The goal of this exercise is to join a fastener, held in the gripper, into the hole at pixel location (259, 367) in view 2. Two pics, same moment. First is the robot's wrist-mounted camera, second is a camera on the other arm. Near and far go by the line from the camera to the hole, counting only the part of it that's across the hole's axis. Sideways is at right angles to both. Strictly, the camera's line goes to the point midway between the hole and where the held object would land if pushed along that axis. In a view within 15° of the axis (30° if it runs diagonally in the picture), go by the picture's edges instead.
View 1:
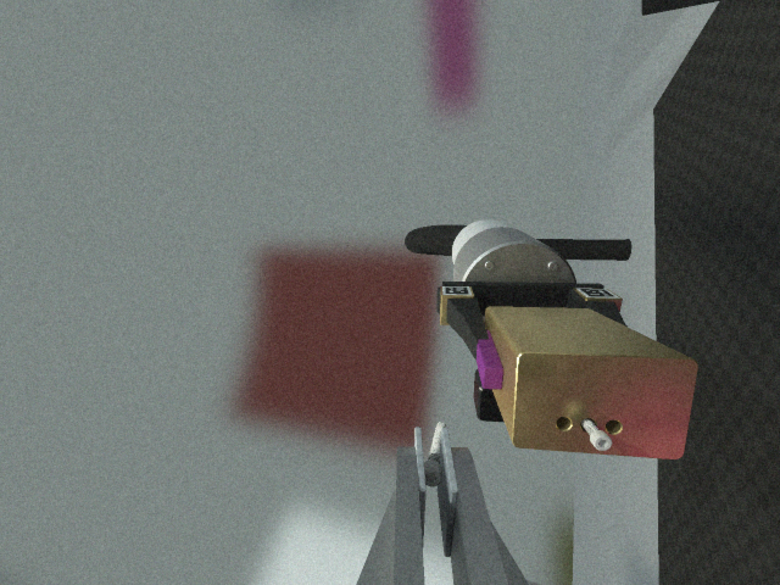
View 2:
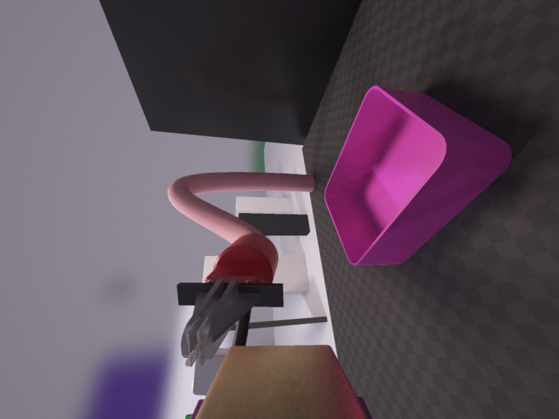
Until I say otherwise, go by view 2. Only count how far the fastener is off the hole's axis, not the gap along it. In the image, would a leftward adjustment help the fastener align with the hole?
No
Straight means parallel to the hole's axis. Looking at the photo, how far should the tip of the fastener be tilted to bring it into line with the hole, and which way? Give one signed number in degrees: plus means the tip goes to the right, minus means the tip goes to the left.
-5°
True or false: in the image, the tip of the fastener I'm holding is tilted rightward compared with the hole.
True
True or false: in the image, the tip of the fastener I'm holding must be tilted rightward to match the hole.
False
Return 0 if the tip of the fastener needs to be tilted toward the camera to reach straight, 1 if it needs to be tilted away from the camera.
1
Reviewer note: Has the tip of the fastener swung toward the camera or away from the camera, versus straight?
The tip has swung 7° toward the camera.
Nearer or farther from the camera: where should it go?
nearer
